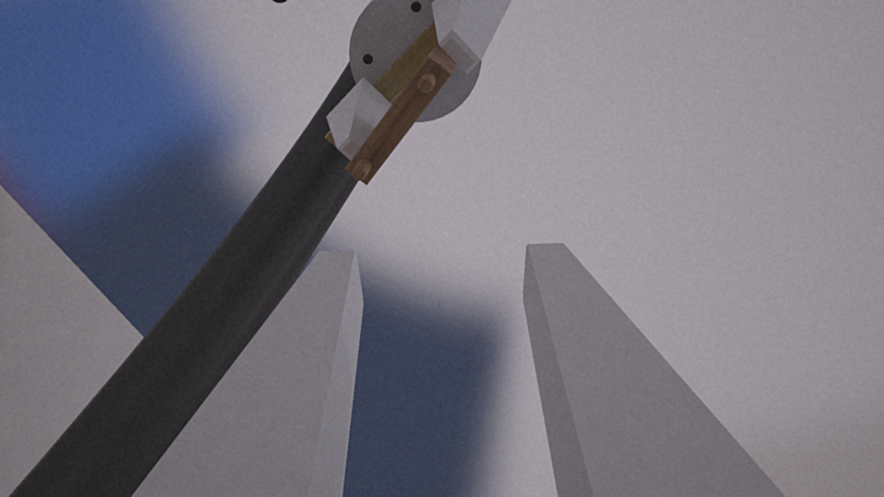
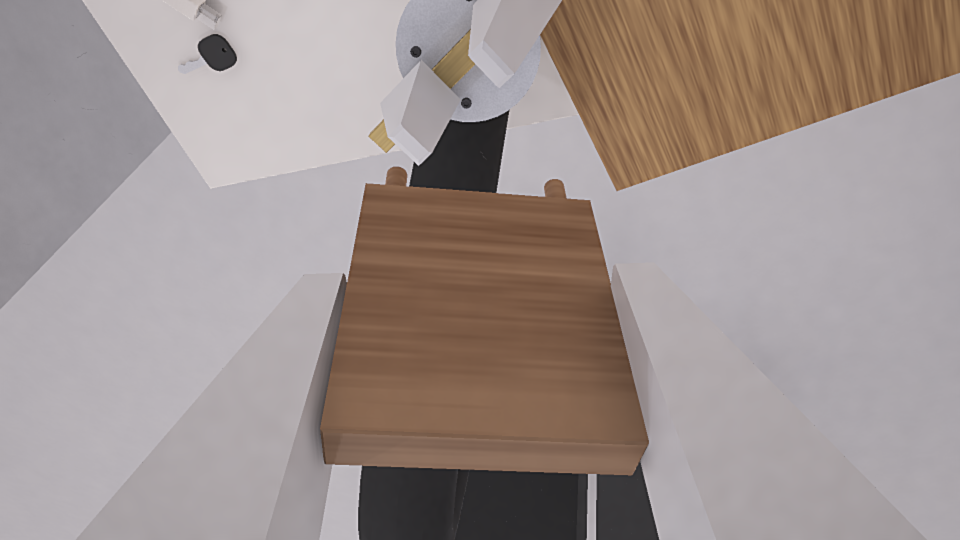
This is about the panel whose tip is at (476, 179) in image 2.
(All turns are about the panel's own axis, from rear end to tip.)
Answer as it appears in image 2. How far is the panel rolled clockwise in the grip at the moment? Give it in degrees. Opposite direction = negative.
8
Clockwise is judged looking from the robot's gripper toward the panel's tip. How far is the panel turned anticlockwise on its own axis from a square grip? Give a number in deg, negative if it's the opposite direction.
-8
